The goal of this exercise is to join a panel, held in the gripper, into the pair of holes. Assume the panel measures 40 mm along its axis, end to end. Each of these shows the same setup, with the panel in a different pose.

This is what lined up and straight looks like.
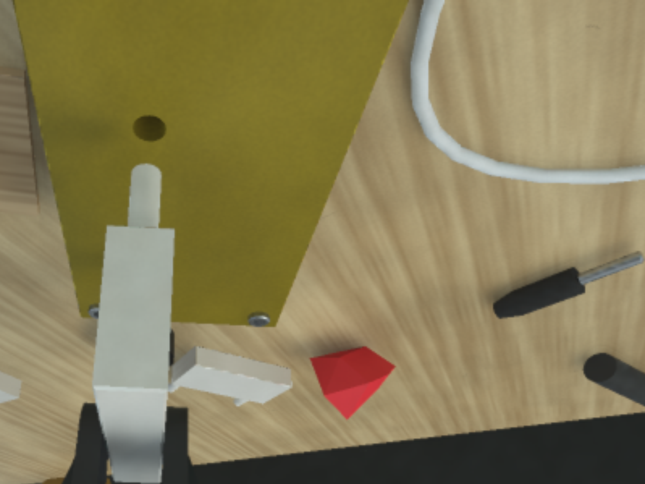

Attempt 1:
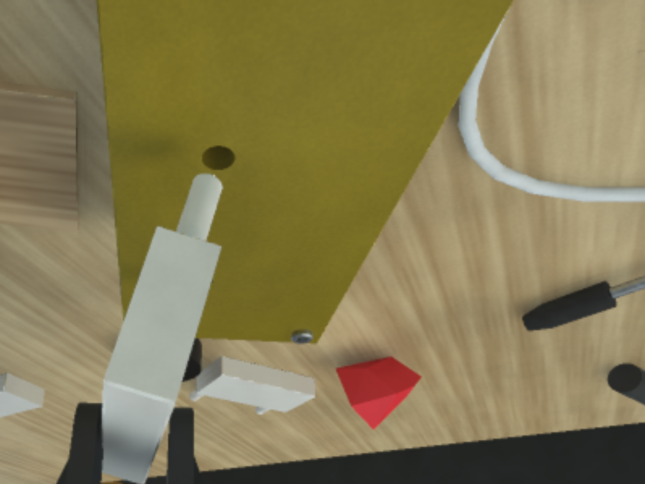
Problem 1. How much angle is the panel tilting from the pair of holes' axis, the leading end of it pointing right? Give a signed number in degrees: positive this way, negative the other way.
13
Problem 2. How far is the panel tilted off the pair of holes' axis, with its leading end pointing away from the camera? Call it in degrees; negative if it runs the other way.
1
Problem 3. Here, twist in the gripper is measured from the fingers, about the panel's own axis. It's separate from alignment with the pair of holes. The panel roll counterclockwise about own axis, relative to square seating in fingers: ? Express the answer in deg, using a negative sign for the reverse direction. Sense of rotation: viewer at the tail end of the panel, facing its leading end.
-5
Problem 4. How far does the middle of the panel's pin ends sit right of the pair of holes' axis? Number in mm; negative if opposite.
-3.3
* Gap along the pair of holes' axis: 6.8 mm

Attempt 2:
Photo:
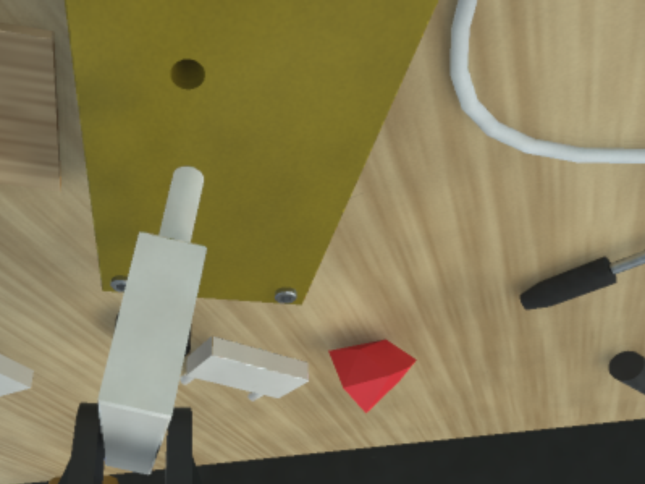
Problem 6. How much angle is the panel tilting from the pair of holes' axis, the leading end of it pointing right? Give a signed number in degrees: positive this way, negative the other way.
8
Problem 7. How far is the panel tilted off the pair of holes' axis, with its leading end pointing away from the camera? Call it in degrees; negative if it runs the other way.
-6
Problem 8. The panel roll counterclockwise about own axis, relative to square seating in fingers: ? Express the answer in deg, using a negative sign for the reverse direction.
-3
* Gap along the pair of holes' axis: 14.4 mm

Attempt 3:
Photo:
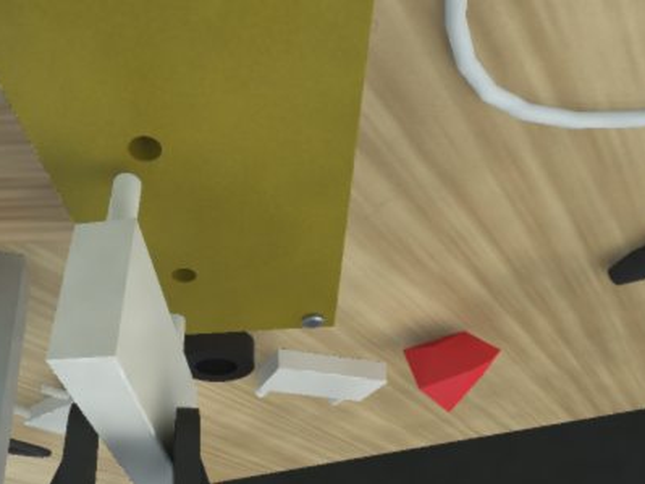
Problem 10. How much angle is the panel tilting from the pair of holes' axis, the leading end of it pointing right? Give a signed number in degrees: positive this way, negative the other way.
3
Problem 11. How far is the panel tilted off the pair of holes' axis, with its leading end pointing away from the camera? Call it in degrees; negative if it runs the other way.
8
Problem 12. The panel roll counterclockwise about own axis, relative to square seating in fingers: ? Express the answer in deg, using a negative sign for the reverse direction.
15
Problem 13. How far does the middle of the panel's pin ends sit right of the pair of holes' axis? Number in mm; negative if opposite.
-2.1
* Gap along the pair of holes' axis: 5.6 mm

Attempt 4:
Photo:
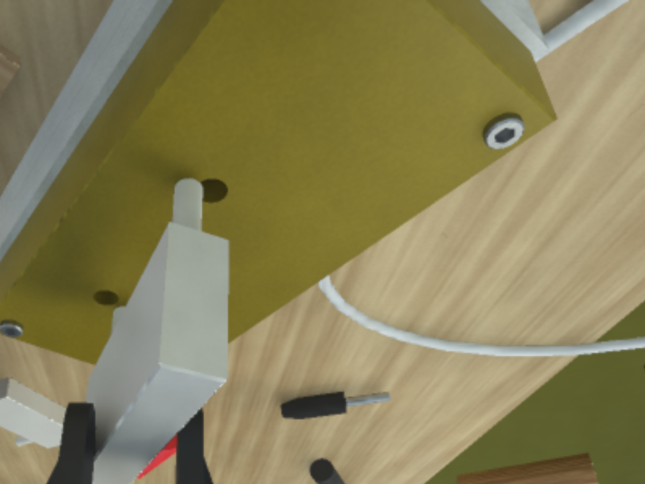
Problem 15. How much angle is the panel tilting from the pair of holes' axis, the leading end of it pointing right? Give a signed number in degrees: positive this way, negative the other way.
2
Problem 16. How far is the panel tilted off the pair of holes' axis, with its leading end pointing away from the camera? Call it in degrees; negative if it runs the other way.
2
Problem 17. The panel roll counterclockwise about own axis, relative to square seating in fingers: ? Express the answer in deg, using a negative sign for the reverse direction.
-18
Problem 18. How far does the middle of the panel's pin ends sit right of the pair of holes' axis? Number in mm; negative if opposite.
0.0
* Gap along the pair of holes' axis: 1.4 mm

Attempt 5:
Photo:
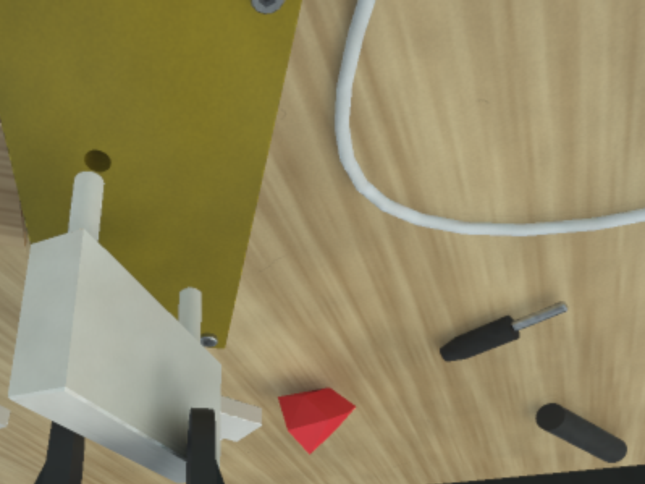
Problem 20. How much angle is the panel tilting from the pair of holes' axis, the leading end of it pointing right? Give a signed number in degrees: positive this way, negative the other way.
-3
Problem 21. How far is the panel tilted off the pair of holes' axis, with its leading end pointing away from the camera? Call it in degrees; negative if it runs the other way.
-6
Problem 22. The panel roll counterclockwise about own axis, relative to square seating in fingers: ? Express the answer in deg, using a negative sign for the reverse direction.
29
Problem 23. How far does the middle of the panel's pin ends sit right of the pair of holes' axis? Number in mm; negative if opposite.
9.4
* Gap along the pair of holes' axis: 19.7 mm

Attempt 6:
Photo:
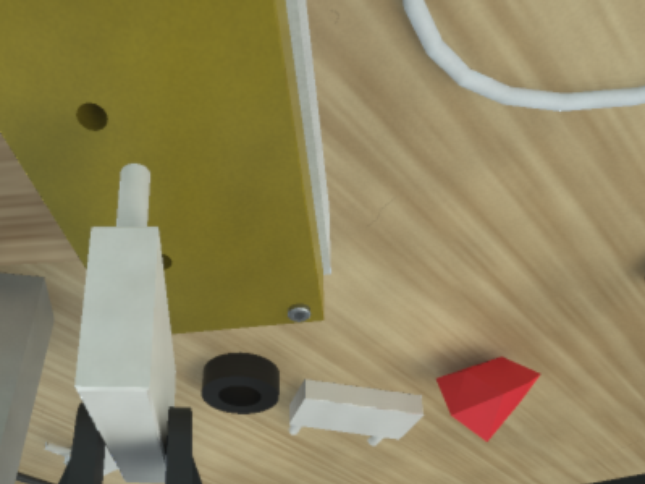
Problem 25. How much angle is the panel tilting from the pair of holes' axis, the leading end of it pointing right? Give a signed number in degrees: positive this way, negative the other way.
-5
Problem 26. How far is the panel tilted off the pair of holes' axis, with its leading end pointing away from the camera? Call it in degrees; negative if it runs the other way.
-6
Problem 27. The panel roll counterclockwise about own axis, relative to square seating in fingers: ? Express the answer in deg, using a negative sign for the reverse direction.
5
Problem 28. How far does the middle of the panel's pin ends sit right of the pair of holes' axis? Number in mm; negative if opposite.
4.7
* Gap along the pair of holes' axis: 12.5 mm

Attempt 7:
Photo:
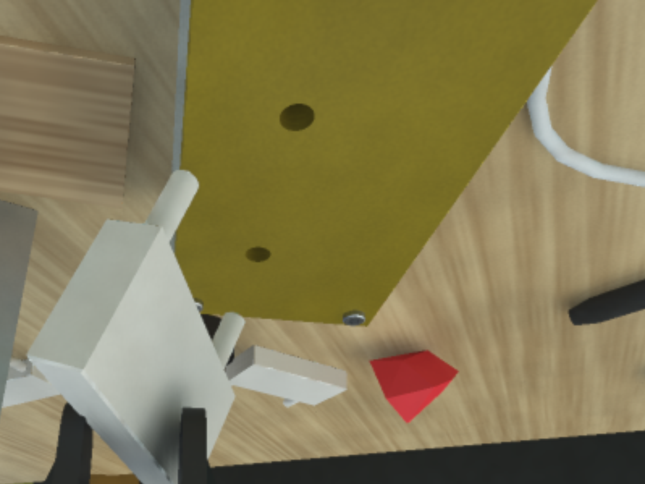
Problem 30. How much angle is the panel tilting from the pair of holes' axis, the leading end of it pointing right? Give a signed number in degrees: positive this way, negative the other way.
20
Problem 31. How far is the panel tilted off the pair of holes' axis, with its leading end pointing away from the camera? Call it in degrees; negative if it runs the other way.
3
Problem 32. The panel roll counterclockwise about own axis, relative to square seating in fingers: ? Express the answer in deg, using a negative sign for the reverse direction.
21
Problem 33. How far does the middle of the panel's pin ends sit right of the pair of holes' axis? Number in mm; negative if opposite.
-11.0
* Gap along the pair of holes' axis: 12.4 mm
